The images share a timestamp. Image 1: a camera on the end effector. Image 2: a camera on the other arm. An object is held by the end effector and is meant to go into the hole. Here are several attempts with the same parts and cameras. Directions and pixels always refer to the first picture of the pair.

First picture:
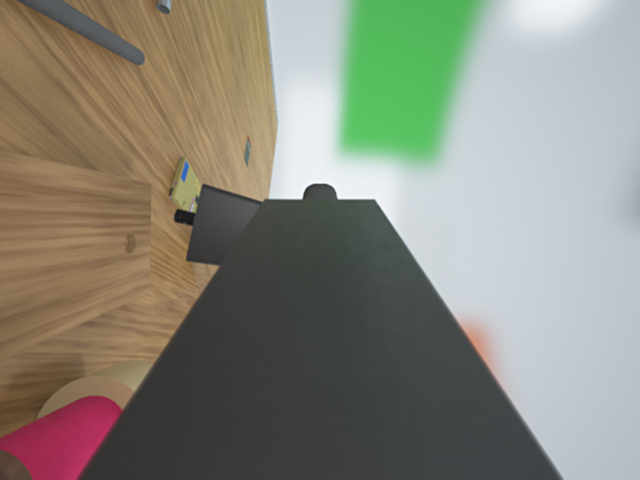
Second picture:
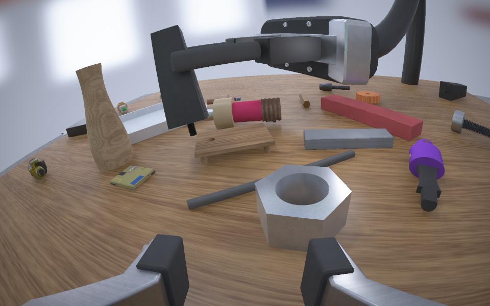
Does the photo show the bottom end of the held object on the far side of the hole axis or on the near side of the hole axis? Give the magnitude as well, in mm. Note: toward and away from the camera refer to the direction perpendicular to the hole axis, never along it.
far side, 11 mm

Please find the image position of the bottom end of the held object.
(176, 215)

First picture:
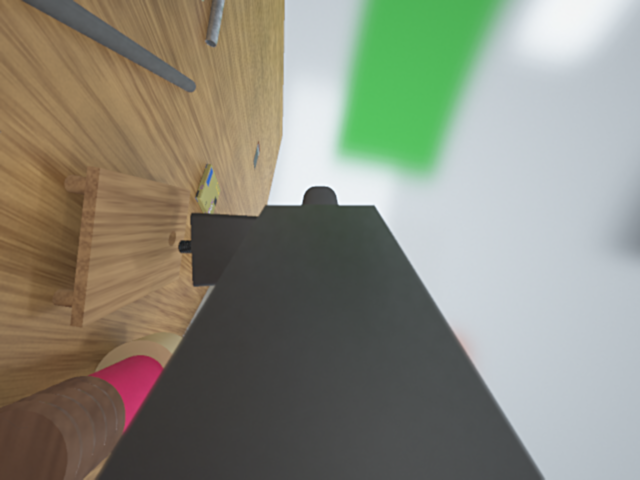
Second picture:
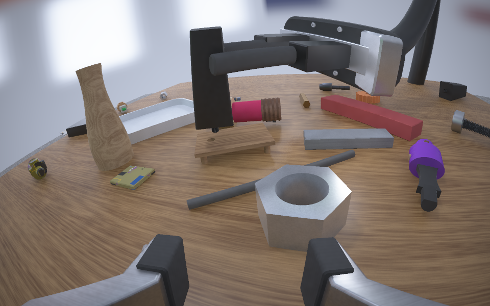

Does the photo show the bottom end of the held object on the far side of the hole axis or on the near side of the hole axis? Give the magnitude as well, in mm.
near side, 4 mm

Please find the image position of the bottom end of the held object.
(181, 246)

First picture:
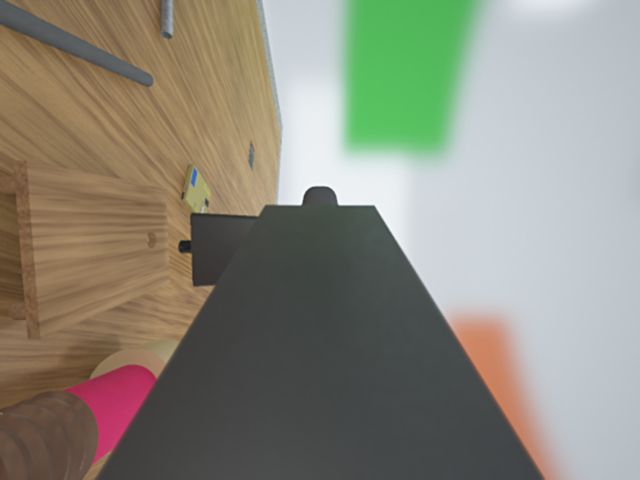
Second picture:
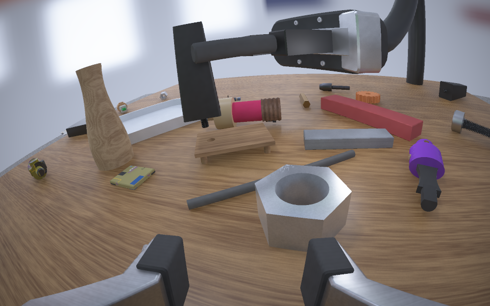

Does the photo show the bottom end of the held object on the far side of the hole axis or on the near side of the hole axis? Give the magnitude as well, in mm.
far side, 3 mm

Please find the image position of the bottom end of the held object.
(181, 246)

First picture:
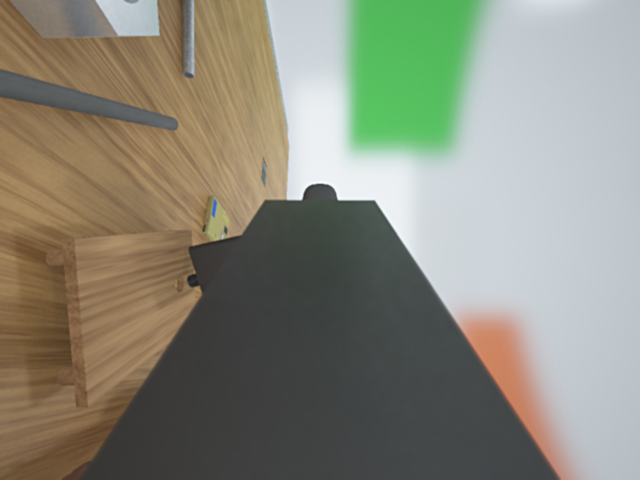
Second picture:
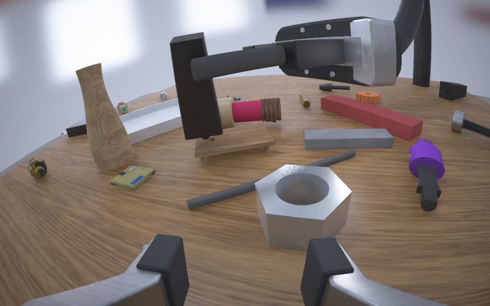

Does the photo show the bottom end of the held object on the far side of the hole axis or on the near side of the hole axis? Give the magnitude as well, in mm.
far side, 4 mm

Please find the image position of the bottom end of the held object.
(190, 281)

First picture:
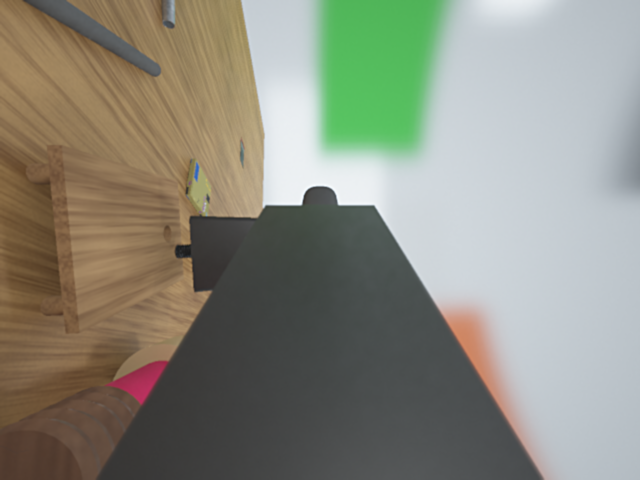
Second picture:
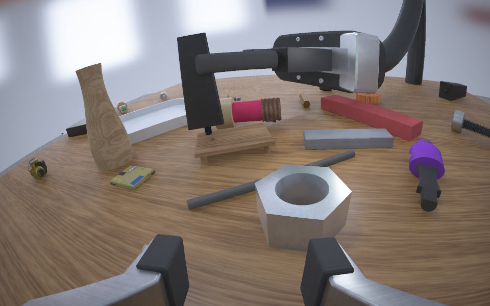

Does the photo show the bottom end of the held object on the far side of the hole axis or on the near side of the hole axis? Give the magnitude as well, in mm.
far side, 2 mm

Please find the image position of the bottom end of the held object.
(177, 251)

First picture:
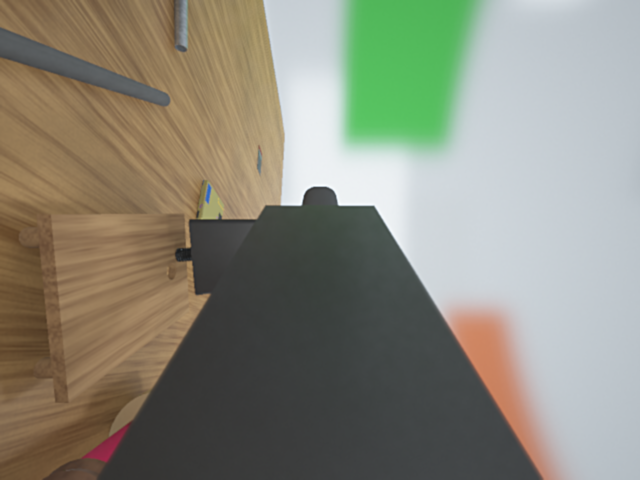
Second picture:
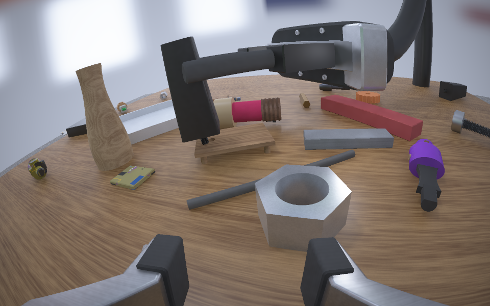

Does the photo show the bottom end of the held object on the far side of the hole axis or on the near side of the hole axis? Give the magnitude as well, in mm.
far side, 3 mm

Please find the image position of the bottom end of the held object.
(178, 255)
